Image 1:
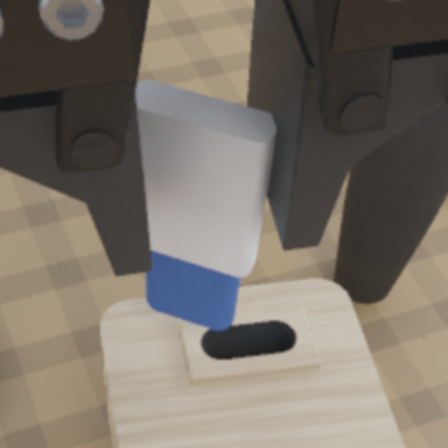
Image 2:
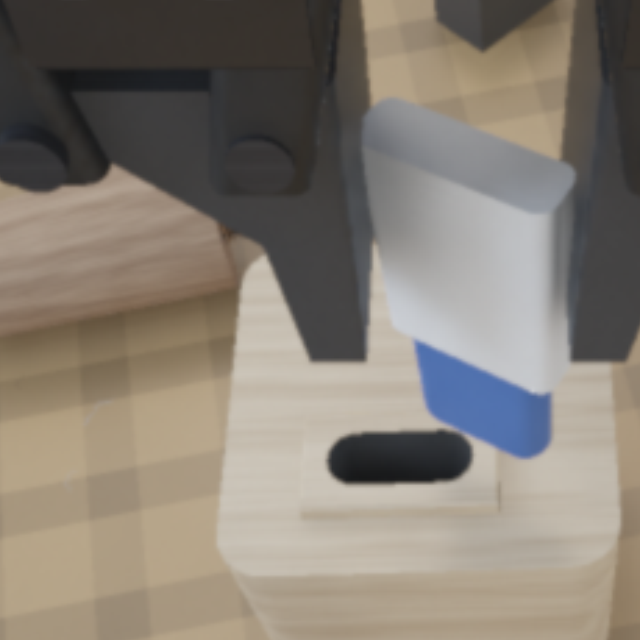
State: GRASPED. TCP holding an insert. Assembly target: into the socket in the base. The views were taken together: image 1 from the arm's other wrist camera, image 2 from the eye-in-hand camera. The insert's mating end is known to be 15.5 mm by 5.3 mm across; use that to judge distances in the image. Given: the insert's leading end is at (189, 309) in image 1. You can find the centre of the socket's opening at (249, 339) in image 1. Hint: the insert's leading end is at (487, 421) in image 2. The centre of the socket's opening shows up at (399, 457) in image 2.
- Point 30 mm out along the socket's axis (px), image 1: (271, 217)
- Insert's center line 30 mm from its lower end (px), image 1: (199, 169)
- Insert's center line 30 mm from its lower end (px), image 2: (470, 234)
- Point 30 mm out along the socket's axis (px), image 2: (362, 294)
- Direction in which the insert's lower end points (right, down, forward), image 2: [0.07, 0.42, 0.90]
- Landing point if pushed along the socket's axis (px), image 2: (491, 463)
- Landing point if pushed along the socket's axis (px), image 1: (187, 341)
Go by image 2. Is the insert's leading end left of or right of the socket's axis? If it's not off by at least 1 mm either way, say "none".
Right
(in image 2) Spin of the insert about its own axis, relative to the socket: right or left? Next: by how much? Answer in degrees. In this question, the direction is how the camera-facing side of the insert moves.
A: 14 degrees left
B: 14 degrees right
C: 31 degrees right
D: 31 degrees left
D
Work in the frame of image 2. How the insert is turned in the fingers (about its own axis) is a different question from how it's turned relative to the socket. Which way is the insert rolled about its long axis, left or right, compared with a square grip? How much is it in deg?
Left, 31 degrees
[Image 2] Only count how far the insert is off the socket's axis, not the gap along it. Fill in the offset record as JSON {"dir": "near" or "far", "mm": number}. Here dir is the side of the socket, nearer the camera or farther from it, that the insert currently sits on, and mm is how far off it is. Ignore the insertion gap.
{"dir": "near", "mm": 2.9}
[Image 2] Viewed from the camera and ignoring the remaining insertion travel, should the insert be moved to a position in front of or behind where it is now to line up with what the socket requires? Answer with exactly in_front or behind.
behind
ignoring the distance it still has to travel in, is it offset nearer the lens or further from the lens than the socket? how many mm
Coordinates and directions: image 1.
nearer the lens, 2.0 mm
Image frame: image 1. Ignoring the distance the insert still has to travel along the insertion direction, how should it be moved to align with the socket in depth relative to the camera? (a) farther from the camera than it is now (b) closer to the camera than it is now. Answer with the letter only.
a
